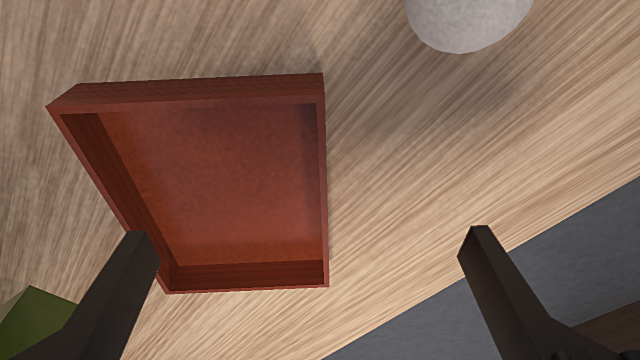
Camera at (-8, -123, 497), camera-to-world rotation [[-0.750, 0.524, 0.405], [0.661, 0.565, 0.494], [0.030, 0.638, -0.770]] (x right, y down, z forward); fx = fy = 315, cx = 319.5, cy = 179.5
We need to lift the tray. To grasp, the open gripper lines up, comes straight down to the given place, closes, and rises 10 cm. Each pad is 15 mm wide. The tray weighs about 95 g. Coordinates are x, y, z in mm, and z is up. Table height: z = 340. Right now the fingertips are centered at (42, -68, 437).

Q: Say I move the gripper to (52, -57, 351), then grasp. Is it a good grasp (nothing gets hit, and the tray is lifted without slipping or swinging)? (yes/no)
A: yes

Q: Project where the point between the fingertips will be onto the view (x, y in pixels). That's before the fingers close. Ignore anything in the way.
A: (309, 135)

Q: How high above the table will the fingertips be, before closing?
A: 11 mm
